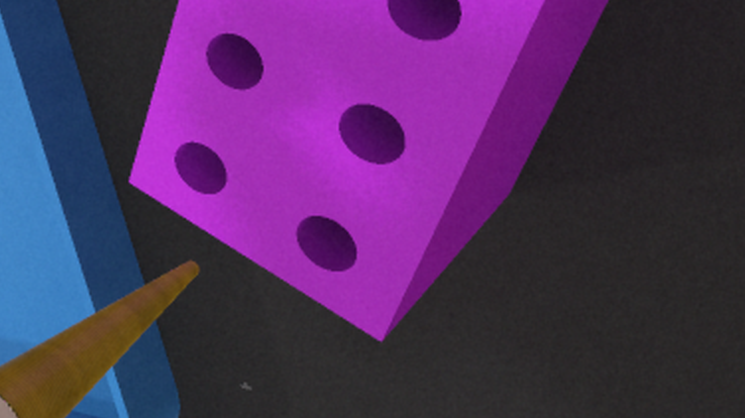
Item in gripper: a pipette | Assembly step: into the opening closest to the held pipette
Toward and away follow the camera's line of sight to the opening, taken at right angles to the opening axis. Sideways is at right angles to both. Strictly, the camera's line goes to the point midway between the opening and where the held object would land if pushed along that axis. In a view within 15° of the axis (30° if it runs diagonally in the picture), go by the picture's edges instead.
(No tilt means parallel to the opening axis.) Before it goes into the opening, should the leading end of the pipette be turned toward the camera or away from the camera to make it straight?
toward

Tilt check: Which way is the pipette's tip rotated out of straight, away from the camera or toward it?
The tip is rotated 7.8° away from the camera.

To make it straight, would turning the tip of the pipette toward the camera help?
Yes

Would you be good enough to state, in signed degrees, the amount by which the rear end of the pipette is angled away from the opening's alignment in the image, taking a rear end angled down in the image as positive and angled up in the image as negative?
-1.9°

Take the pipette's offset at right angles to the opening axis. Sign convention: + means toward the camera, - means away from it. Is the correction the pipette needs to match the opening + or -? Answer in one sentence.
The correction is -.

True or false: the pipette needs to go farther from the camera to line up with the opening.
True

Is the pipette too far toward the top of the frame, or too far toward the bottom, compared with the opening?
Too far toward the top

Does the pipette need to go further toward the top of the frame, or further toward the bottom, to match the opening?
Further toward the bottom

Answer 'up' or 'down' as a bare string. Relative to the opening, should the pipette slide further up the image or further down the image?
down
